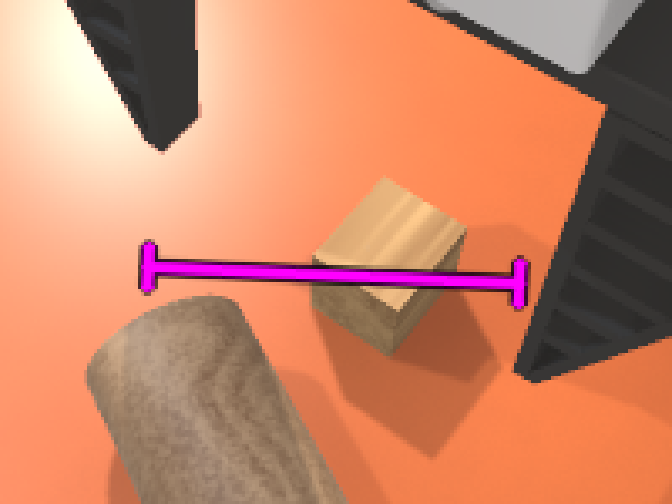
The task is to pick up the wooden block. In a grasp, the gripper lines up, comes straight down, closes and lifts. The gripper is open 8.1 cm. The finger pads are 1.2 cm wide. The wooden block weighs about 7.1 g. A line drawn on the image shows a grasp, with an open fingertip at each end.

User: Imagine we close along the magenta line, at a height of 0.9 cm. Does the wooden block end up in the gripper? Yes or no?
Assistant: Yes
